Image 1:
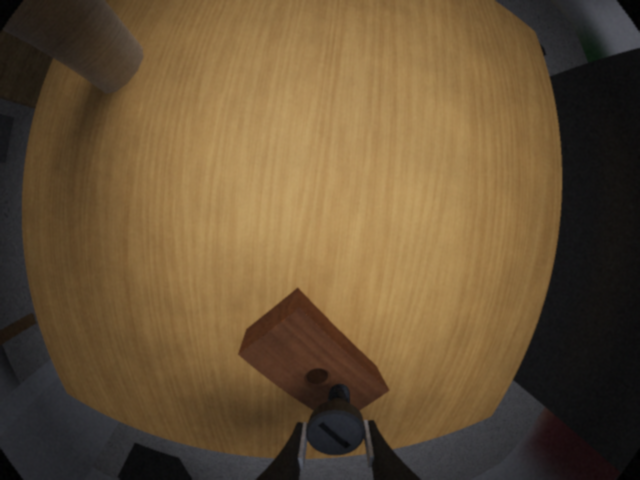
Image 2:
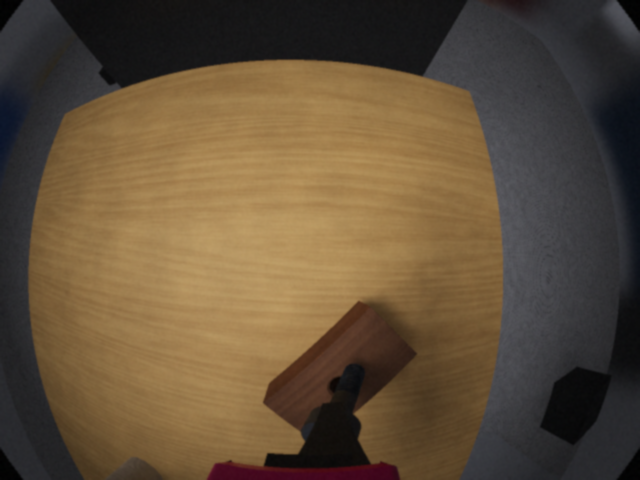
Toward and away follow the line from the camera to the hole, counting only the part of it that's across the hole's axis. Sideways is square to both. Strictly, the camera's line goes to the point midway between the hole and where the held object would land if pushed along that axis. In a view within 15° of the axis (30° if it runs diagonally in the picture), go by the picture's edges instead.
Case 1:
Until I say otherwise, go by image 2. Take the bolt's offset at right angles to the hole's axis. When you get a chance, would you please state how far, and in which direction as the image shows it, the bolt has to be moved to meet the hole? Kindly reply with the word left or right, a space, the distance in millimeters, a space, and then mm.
left 15 mm

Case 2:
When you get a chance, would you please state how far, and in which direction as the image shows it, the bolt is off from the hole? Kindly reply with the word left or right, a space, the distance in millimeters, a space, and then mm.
right 15 mm

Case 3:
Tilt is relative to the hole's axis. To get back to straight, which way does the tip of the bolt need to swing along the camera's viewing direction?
Away from the camera

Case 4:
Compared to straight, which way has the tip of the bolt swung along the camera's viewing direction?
Toward the camera

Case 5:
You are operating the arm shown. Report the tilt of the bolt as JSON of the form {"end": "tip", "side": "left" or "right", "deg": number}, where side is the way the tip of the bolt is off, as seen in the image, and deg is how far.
{"end": "tip", "side": "right", "deg": 27}

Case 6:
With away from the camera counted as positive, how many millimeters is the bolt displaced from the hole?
-12 mm
